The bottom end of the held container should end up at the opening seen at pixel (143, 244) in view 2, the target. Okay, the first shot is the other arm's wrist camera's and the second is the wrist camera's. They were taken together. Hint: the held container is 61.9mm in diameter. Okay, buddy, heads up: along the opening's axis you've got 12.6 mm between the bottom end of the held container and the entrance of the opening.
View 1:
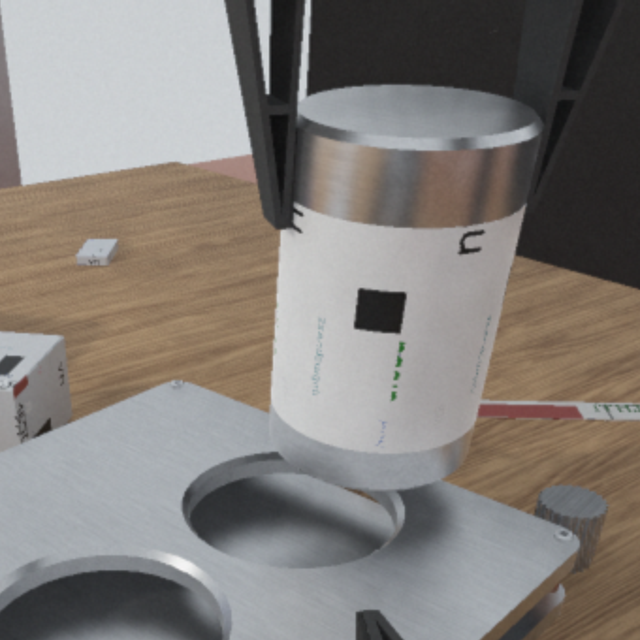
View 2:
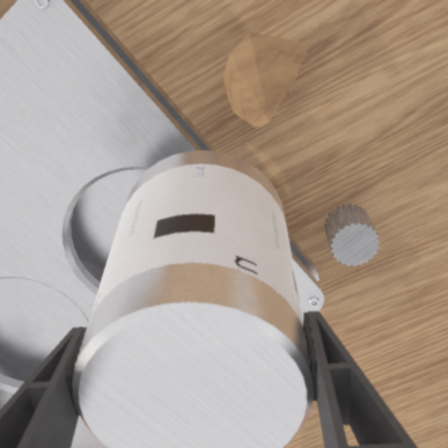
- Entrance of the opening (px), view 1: [291, 503]
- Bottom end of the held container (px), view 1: [366, 439]
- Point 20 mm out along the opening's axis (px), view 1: [295, 445]
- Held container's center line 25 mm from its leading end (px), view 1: [377, 366]
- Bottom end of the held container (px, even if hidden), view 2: [204, 224]
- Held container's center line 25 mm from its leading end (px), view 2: [202, 258]
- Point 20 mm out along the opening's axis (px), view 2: [136, 267]
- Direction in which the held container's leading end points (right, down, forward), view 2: [0.01, -0.56, 0.83]
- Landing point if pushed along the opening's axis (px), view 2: [205, 210]
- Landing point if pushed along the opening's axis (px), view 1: [363, 474]
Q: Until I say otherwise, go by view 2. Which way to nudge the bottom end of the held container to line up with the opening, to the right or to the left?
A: Left
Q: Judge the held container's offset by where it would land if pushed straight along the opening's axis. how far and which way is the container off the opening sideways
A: 22.4 mm right
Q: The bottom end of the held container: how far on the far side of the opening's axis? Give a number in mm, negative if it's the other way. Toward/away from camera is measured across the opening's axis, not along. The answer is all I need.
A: -20.6
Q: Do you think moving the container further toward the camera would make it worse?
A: Yes
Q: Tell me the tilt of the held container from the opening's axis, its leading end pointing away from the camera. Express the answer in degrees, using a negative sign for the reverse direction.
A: -4
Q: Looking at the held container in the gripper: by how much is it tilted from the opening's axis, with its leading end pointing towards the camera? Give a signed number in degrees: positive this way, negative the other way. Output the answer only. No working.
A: 4
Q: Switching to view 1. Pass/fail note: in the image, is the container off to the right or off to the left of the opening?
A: Off to the right
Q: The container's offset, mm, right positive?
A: 21.3 mm
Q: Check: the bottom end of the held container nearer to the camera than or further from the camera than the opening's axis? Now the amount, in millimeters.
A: Further, 21.6 mm
